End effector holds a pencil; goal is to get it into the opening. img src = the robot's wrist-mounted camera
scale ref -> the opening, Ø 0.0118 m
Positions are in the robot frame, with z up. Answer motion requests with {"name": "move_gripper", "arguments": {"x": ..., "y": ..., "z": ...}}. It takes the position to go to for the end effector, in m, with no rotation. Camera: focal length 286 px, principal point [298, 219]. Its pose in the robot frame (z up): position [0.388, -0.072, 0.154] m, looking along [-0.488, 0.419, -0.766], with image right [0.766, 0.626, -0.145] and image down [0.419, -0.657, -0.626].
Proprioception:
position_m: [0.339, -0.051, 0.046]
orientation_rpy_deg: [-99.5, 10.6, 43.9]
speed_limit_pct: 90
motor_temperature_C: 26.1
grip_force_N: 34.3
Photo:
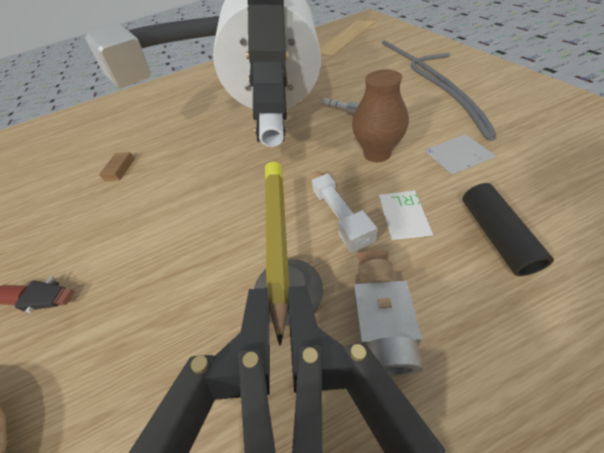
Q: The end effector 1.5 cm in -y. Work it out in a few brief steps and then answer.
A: Now at [0.339, -0.051, 0.046]
Move by [0.000, -0.015, 0.000]
x: 0.339 + 0.000 = 0.339
y: -0.051 - 0.015 = -0.066
z: 0.046 + 0.000 = 0.046
Answer: {"name": "move_gripper", "arguments": {"x": 0.339, "y": -0.066, "z": 0.046}}
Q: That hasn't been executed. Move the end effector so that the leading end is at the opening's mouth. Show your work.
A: Now at [0.339, -0.051, 0.046]
Move by [-0.016, 0.017, 0.003]
x: 0.339 - 0.016 = 0.323
y: -0.051 + 0.017 = -0.034
z: 0.046 + 0.003 = 0.049
Answer: {"name": "move_gripper", "arguments": {"x": 0.323, "y": -0.034, "z": 0.049}}
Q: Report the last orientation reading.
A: [-99.5, 10.6, 43.9]
